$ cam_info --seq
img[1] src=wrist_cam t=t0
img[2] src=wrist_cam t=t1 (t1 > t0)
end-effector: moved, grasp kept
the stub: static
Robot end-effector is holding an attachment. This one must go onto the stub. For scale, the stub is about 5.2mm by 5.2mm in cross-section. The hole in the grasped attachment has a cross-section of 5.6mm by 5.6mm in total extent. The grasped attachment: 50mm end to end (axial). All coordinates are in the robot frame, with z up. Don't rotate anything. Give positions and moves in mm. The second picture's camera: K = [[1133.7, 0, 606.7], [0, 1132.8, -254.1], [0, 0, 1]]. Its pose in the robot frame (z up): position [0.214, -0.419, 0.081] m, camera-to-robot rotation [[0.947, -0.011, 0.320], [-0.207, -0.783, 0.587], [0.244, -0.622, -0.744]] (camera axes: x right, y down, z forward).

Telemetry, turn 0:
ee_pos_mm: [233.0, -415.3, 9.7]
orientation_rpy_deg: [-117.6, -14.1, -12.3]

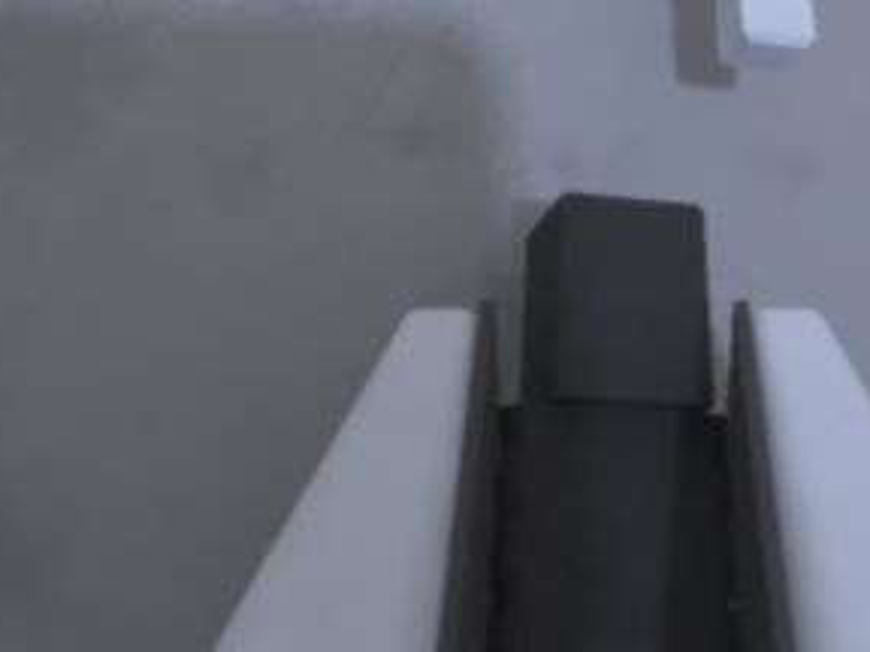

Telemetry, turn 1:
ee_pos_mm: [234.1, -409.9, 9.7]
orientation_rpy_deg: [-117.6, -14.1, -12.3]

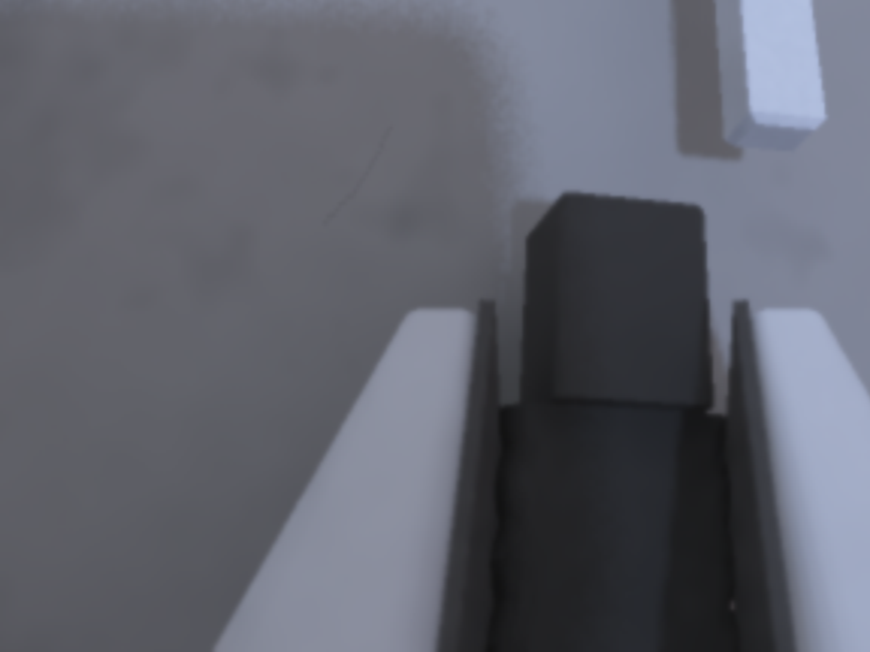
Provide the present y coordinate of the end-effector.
-409.9
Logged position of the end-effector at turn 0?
[233.0, -415.3, 9.7]
